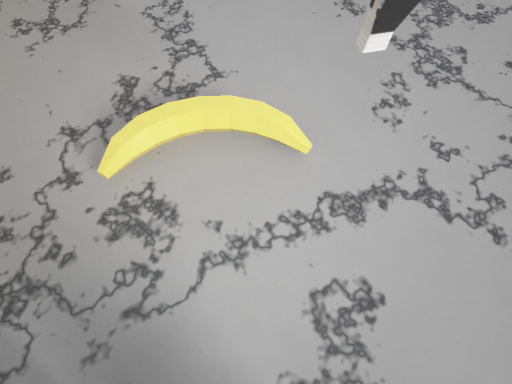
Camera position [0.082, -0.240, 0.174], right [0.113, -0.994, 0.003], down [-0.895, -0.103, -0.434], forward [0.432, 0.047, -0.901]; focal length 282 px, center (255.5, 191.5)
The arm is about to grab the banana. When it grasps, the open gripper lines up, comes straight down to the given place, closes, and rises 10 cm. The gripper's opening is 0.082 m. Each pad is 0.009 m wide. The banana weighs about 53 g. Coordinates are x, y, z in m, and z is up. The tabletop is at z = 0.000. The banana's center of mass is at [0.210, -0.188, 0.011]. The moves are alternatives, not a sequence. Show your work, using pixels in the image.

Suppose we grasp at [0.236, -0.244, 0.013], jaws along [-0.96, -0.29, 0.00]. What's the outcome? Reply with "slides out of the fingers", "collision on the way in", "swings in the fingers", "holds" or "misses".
Open fingertips: [272, 63] and [296, 146]
Their height above the table: 0.013 m
Way in: clear.
The fingers overlap it by 0.006 m from their tips.
They meet a corner or a slope.
That's too steep for friction to hold.
Answer: slides out of the fingers

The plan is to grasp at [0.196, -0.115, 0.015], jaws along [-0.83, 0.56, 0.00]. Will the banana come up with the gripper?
Open fingertips: [44, 165] and [142, 93]
Their height above the table: 0.015 m
Way in: clear.
Between the pads: nothing. They close 0.013 m to the side of it.
Answer: No
